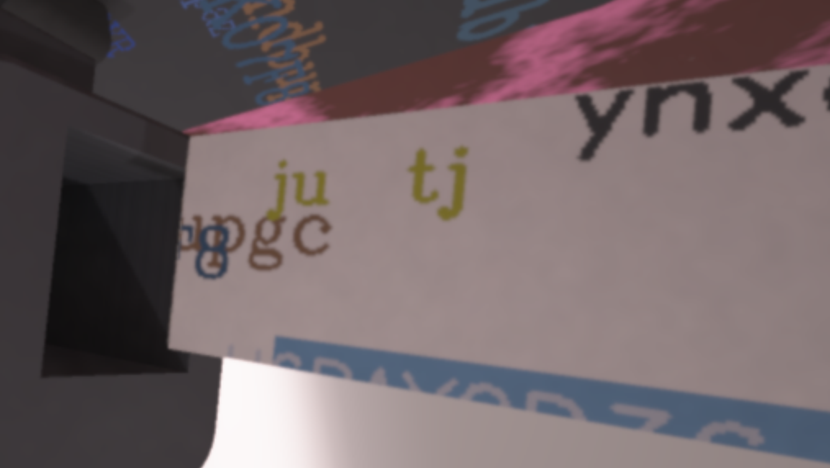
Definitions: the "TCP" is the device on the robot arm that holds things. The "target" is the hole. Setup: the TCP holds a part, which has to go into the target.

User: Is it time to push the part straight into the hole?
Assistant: Yes. It's lined up and straight, so guide it straight in.
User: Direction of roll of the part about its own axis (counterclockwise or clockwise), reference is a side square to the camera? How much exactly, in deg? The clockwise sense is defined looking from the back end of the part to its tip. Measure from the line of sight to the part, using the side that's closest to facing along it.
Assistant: clockwise, 5°
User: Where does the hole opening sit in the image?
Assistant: (135, 264)
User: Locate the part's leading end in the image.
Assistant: (230, 254)
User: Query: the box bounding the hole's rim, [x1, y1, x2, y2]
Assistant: [40, 124, 208, 377]
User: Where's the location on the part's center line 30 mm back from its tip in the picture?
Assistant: (674, 272)
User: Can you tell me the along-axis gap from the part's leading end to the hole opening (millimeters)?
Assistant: 10 mm
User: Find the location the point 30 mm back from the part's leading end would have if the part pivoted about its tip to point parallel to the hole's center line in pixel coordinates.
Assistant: (674, 272)
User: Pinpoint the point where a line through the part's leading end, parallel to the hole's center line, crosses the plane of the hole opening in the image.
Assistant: (143, 250)
